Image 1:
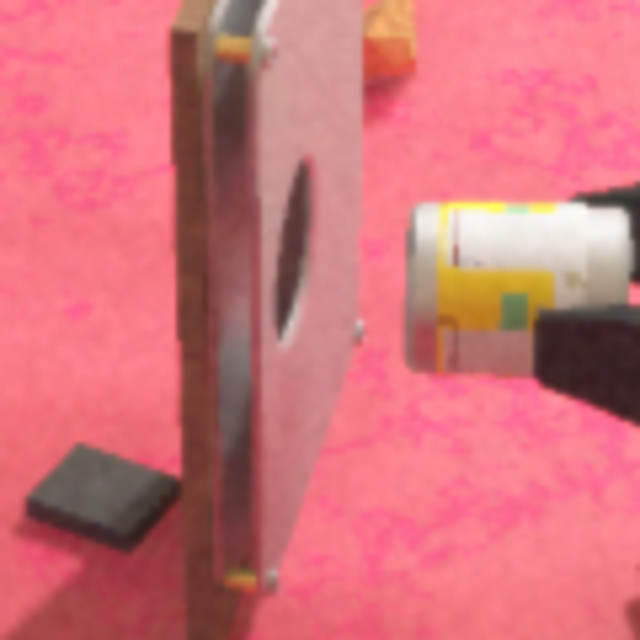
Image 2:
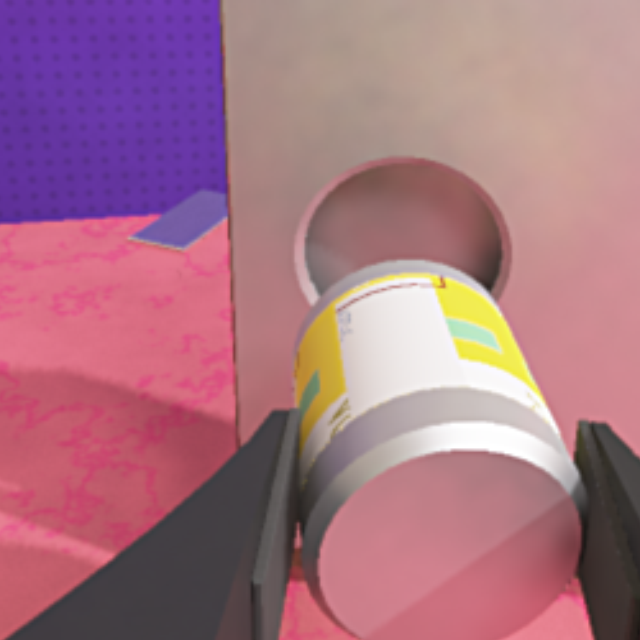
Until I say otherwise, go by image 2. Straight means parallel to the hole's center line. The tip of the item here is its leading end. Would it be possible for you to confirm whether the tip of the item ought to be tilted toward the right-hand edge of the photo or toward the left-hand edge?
It ought to be tilted toward the right-hand edge.

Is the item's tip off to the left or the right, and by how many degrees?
The left, 9°

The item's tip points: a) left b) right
a

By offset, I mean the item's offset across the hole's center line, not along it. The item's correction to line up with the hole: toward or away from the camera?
Toward
